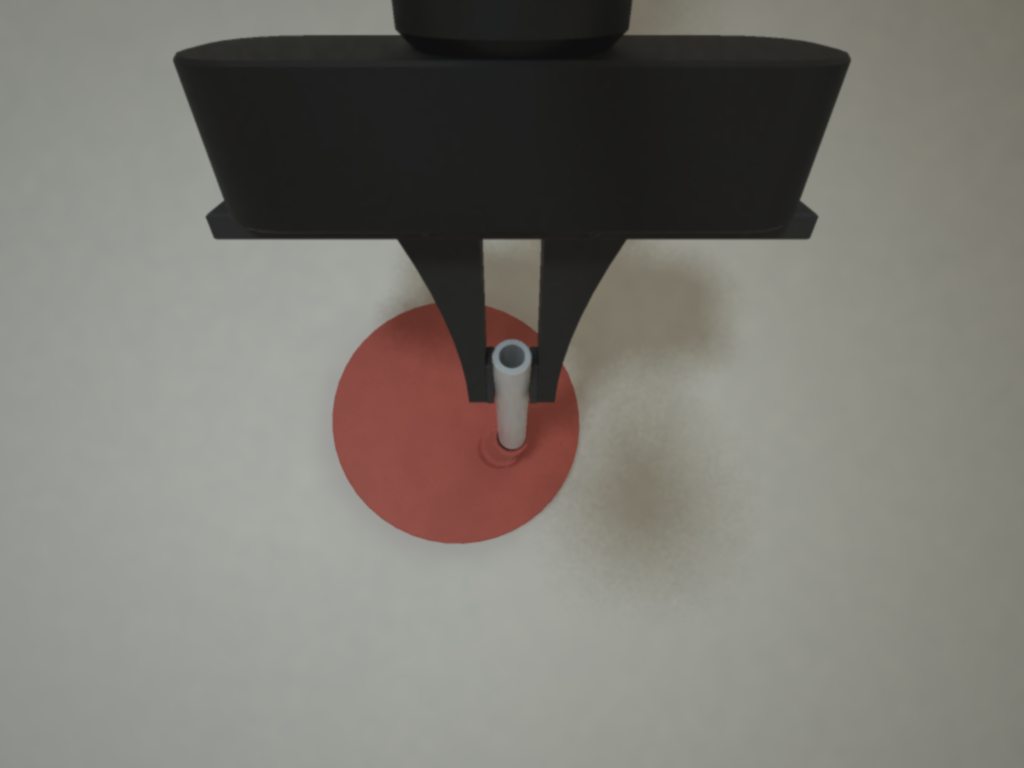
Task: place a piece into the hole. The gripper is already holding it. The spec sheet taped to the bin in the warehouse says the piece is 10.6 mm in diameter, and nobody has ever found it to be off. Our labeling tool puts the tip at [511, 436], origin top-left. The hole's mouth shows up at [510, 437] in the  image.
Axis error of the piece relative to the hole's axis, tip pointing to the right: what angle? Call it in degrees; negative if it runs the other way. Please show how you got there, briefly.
Tip at [511, 436]
50 mm back along its center line: [511, 387]
If it were straight, that would be at [544, 407]
The difference has a component of 31.6 px to the left
At about 3.21 px/mm, that's 31.6 / 3.21 = 9.8 mm
Its rear end leans asin(9.8 / 50) = 11° that way, so its tip points to the right
Answer: 11
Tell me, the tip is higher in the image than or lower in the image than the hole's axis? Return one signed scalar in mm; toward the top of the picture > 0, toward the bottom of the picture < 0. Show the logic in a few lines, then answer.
Tip at [511, 436], hole at [510, 437]
Gap along the axis ≈ 5.7 mm
Pushed straight in, it lands at [509, 438]
Its miss has a component of 1.4 px toward the bottom of the picture
Scale that way ≈ 2.43 px/mm
Offset = 1.4 / 2.43 = 0.6 mm
Answer: -0.6
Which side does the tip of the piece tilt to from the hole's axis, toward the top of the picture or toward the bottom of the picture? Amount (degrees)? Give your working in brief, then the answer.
Tip at [511, 436]
50 mm back along its center line: [511, 387]
If it were straight, that would be at [544, 407]
The difference has a component of 19.8 px toward the top of the picture
At about 3.19 px/mm, that's 19.8 / 3.19 = 6.2 mm
Its rear end leans asin(6.2 / 50) = 7° that way, so its tip points toward the bottom of the picture
Answer: 7° down
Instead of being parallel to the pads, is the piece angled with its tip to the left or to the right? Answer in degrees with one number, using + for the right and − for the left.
0
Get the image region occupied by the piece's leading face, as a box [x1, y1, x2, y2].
[498, 423, 525, 449]
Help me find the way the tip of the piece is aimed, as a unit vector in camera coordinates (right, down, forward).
[0.00, 0.39, 0.92]
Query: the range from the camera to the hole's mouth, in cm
20.6 cm
